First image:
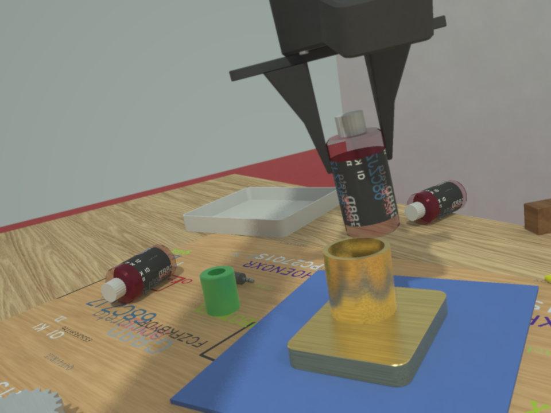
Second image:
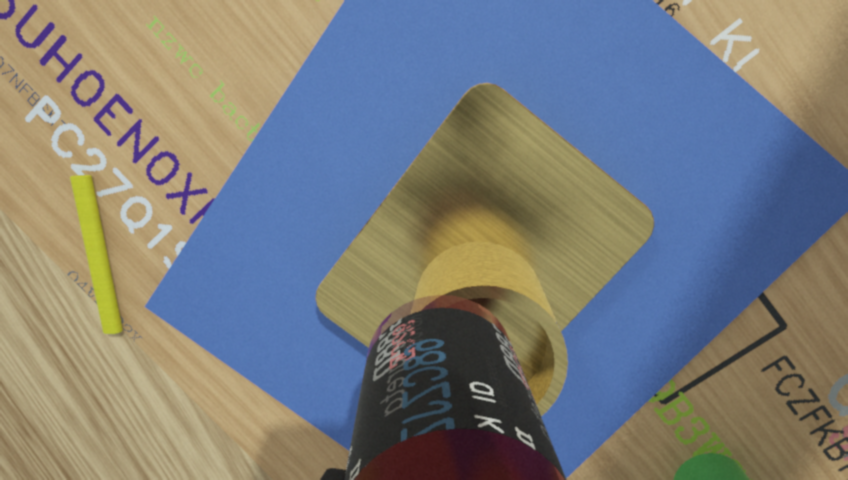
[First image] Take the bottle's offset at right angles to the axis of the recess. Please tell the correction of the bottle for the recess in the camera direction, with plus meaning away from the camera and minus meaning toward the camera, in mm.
+4.0 mm
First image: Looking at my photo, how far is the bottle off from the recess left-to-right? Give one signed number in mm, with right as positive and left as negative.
+11.8 mm
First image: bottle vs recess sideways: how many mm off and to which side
11.8 mm, right
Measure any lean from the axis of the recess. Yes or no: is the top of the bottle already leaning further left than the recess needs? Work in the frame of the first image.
yes
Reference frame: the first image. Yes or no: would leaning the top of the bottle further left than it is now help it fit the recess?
no
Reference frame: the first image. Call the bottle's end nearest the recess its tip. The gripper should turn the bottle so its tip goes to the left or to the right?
So the tip goes to the left.
